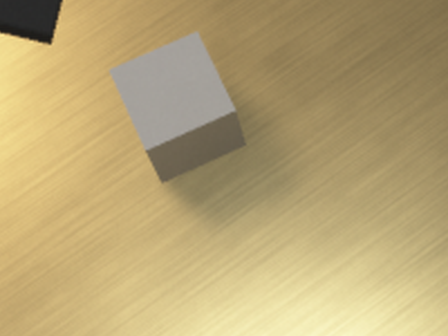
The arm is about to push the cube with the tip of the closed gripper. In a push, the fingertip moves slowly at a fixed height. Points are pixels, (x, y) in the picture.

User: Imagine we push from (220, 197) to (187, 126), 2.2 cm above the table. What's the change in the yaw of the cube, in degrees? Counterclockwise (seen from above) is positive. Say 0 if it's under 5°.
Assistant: 0
